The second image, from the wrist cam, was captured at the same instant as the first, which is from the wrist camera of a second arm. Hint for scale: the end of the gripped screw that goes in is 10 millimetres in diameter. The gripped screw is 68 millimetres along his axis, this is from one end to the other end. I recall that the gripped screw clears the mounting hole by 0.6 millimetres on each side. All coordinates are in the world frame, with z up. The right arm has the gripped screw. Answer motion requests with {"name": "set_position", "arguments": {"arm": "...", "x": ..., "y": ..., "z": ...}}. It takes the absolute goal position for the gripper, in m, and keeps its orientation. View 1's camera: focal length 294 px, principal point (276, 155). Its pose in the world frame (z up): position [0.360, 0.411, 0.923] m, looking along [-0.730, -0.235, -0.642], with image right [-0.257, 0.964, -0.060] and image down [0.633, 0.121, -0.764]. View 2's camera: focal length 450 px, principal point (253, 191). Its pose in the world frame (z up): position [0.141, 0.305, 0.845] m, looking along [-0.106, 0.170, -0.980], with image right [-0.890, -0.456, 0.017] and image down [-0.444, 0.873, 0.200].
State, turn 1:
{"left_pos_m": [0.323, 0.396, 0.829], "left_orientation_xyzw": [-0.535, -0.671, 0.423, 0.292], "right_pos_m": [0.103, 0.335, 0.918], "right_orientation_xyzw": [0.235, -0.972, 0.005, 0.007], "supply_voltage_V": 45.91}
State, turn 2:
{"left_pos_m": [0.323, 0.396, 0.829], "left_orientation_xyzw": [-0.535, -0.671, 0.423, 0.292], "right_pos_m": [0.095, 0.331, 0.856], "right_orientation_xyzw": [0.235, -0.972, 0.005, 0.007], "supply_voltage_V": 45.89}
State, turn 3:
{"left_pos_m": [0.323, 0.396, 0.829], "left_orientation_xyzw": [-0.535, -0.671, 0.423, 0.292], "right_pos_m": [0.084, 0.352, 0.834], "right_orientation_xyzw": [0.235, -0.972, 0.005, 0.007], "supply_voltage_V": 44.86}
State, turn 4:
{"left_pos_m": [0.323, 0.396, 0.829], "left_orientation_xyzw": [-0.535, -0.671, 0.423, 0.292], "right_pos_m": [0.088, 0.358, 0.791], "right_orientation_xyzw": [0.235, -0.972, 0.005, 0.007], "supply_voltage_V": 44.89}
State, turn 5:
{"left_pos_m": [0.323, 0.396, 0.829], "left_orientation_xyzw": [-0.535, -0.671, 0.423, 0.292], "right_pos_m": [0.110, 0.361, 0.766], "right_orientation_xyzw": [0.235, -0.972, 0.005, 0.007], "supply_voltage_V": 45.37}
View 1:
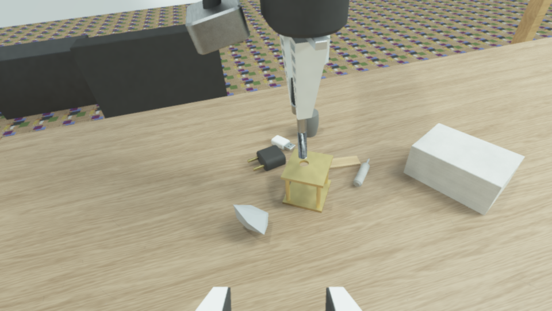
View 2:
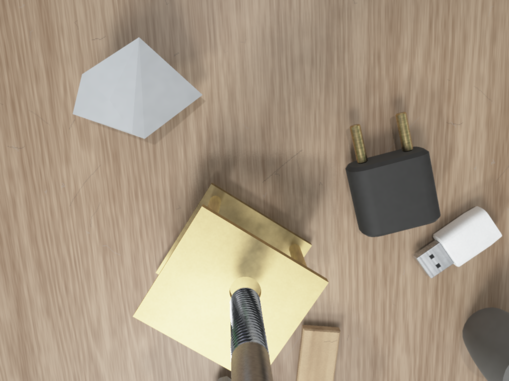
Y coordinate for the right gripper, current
0.361
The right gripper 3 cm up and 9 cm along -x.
{"name": "set_position", "arguments": {"arm": "right", "x": 0.020, "y": 0.361, "z": 0.796}}
